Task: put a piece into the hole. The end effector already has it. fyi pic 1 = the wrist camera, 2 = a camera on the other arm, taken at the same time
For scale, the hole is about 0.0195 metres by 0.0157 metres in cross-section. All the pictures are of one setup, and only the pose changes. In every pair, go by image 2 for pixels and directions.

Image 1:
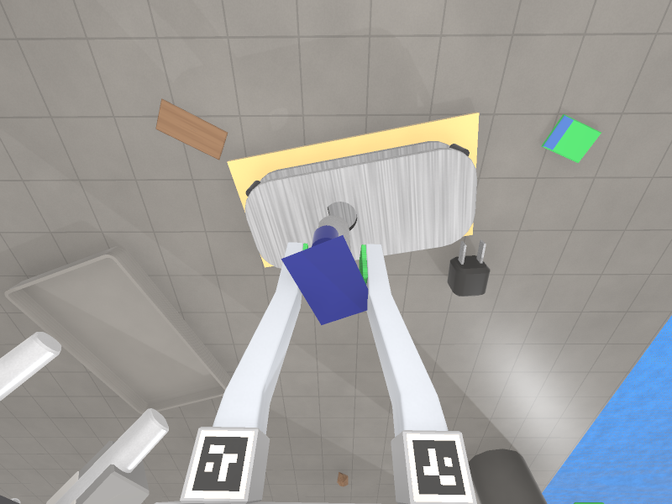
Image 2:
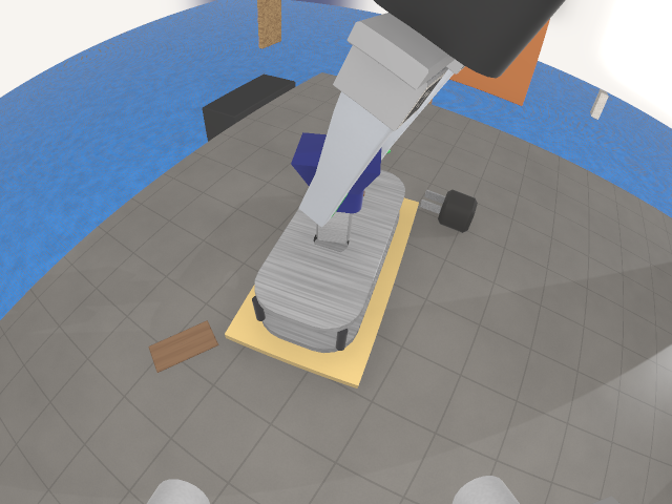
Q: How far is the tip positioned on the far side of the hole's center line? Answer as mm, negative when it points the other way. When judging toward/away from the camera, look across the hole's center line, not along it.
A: -5
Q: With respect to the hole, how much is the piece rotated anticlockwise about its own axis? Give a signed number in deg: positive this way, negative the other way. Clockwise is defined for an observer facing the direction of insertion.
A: 13

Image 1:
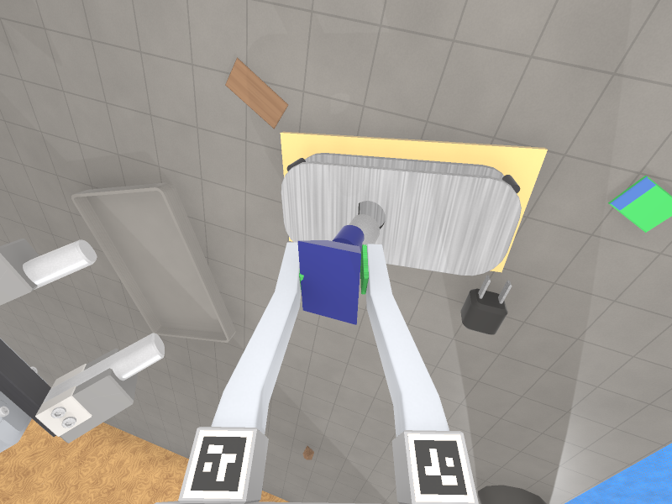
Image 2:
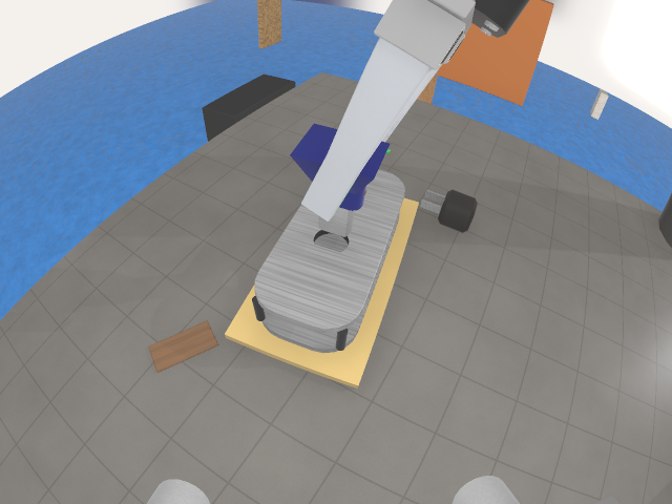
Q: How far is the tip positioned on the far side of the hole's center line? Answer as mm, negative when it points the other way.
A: 0
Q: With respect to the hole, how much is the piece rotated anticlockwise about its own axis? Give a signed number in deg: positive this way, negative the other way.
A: 0

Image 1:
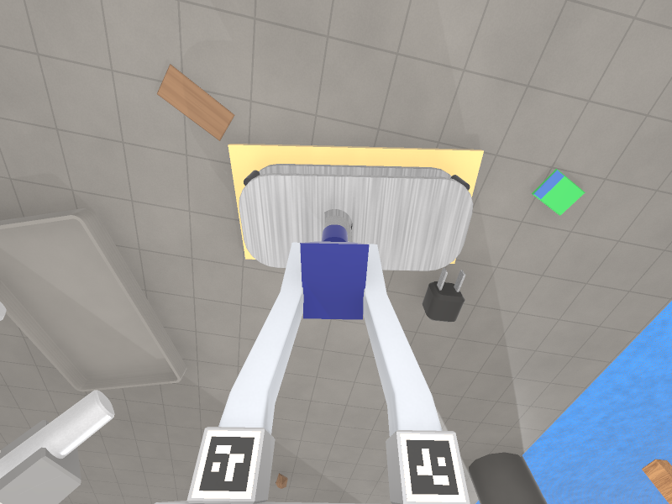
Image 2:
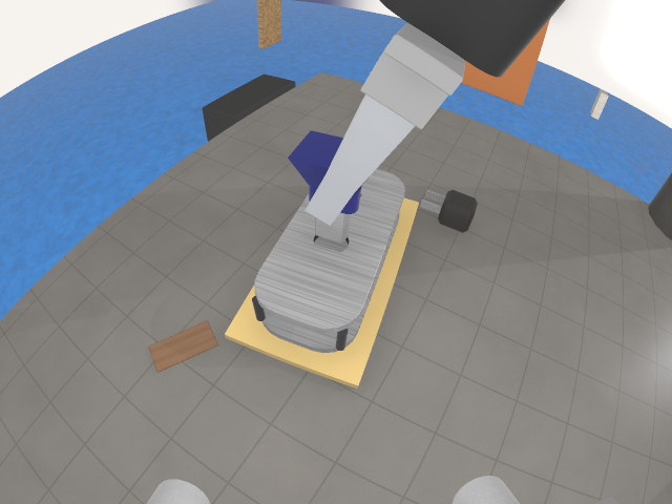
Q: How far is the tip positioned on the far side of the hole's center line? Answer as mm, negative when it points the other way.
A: 0
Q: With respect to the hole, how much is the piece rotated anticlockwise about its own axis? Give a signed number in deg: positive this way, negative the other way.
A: 0

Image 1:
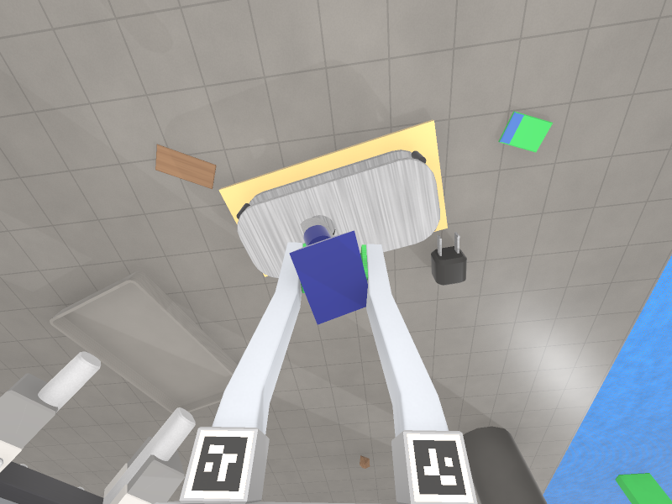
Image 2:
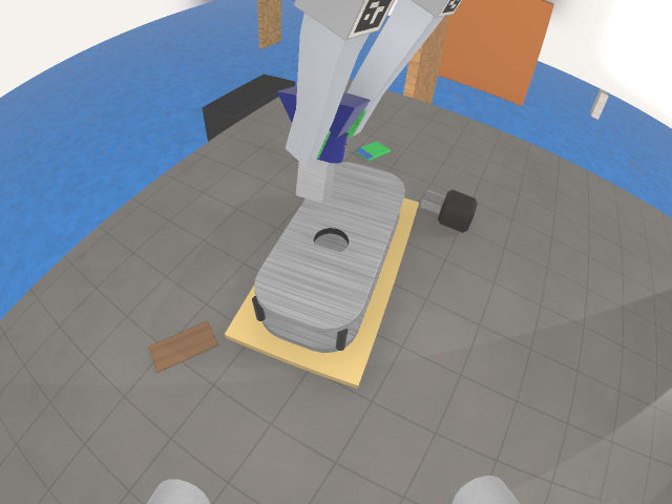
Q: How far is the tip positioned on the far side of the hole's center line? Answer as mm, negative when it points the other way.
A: 5
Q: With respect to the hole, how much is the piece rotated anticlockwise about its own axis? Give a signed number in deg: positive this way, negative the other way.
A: -3

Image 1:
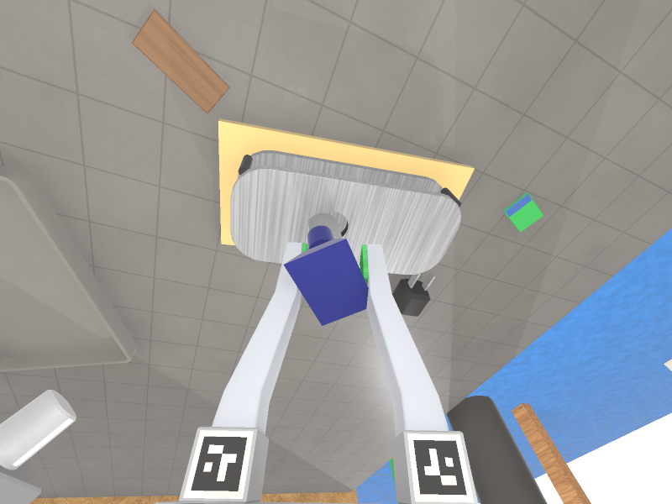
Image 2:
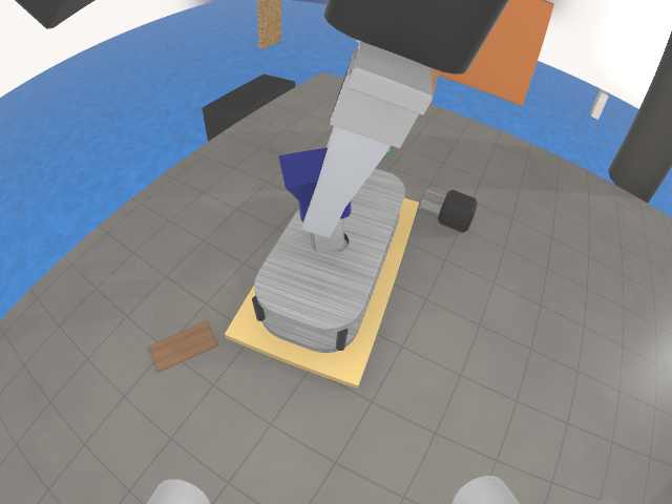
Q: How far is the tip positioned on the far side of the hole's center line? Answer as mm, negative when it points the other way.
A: -5
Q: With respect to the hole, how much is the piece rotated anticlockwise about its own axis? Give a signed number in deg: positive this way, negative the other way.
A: 33
